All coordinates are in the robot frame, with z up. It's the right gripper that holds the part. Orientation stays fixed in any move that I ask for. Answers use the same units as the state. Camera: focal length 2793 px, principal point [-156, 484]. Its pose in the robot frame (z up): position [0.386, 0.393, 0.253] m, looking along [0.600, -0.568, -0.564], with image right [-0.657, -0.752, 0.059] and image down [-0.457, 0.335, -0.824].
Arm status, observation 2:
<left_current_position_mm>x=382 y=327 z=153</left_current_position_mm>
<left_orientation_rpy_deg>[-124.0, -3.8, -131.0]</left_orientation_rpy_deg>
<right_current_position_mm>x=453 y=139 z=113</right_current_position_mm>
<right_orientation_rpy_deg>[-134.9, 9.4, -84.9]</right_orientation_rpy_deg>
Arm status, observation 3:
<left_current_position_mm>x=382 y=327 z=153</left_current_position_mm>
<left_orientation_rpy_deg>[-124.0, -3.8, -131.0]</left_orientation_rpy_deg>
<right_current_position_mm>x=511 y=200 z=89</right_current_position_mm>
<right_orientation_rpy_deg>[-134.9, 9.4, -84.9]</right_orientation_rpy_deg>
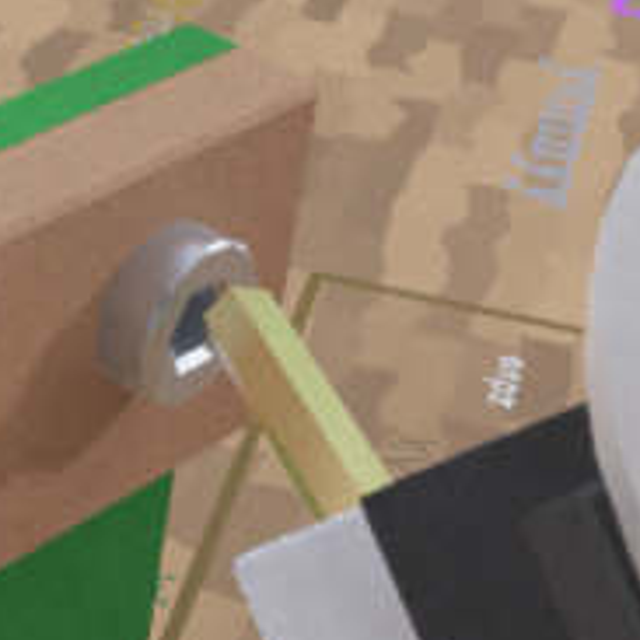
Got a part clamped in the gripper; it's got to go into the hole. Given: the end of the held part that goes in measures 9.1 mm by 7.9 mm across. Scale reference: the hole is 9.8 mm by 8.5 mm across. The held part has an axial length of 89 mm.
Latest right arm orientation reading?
[-134.9, 9.4, -84.9]
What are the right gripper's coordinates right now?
x=511 y=200 z=89
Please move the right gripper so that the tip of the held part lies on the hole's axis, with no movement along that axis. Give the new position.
x=511 y=201 z=86
